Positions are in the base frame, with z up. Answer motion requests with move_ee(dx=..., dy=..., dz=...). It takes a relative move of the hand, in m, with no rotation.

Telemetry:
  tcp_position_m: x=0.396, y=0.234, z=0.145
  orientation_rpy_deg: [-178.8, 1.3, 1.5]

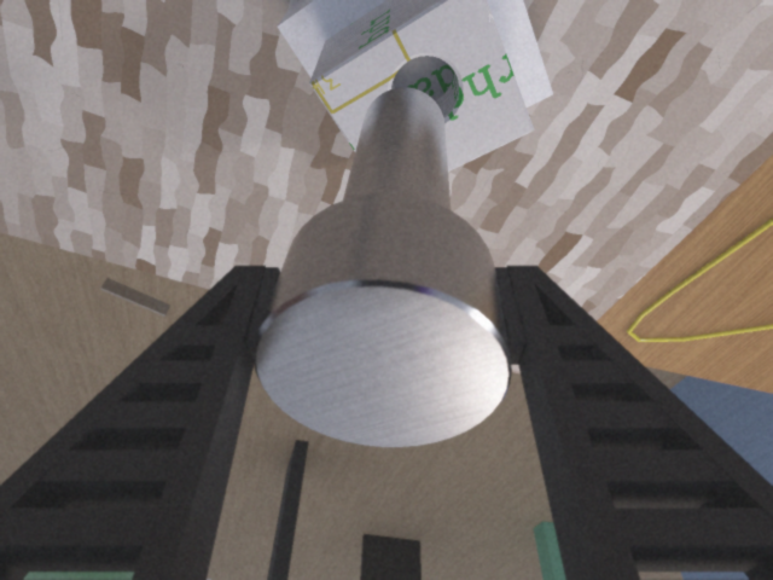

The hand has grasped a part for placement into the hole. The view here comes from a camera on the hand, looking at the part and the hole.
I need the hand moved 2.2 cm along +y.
move_ee(dx=0.000, dy=0.022, dz=0.000)
